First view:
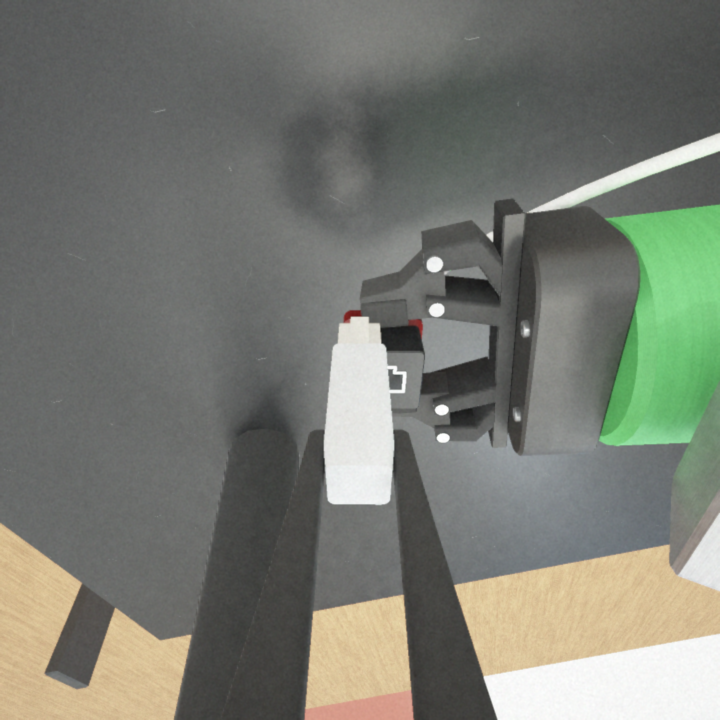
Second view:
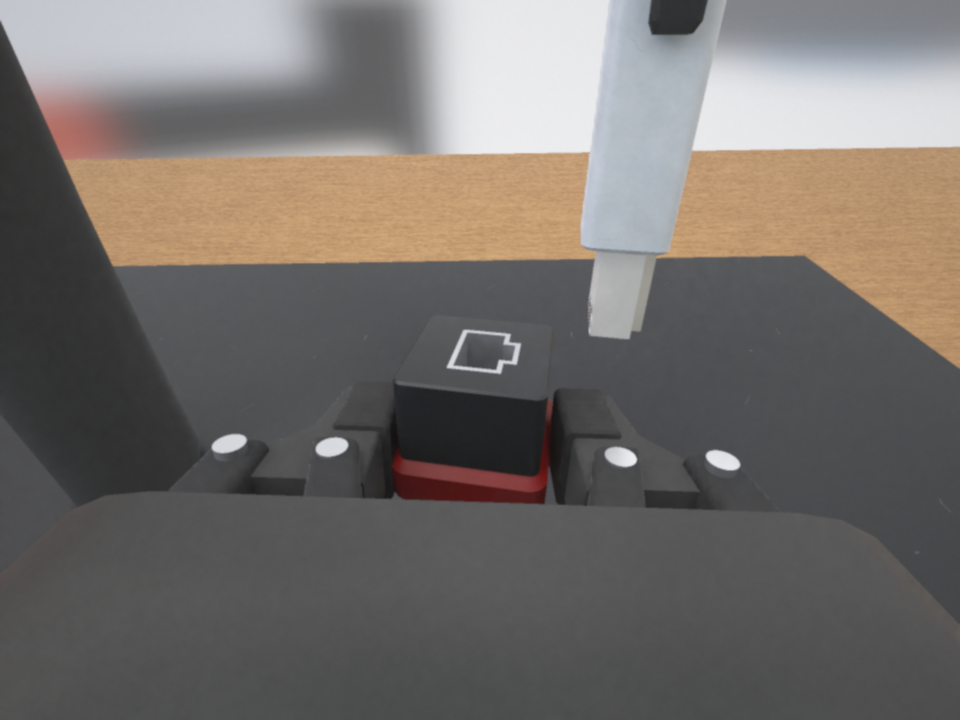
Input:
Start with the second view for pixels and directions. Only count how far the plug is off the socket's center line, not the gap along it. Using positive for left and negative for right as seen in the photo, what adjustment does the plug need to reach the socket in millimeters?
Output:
+22 mm

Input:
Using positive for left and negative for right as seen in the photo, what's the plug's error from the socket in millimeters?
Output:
-22 mm

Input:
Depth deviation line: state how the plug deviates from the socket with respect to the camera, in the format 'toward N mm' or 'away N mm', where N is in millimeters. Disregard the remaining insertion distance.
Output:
away 8 mm

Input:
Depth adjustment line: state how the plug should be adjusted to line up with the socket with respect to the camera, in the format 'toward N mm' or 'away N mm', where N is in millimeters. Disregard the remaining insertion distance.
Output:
toward 8 mm

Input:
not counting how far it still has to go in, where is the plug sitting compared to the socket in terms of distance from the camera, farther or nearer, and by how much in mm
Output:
farther, 8 mm
